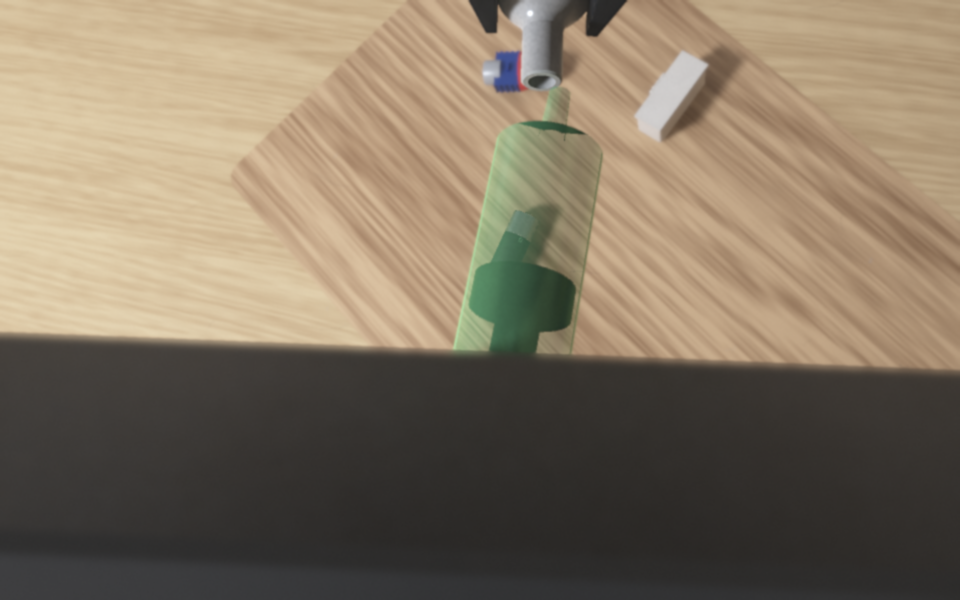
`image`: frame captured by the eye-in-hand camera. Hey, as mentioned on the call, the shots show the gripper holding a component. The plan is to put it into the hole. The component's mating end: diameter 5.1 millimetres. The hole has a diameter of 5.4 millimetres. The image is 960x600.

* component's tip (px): [560, 92]
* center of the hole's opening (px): [541, 82]
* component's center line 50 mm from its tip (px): [515, 334]
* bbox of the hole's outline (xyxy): [527, 75, 555, 88]
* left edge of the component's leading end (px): [549, 91]
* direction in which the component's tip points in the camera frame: [0.19, -0.92, 0.34]
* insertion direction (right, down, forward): [0.04, -0.97, 0.24]
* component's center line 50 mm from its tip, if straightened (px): [554, 345]
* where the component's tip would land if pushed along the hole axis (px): [560, 81]
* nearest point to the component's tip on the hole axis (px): [541, 92]

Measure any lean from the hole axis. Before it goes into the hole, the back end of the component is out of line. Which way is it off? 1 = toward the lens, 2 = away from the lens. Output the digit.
1

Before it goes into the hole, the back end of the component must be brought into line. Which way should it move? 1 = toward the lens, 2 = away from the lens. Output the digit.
2

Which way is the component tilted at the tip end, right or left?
Right

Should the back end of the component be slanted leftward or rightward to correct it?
It should be slanted rightward.

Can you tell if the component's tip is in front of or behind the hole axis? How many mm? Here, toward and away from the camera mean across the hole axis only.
in front, 0.2 mm
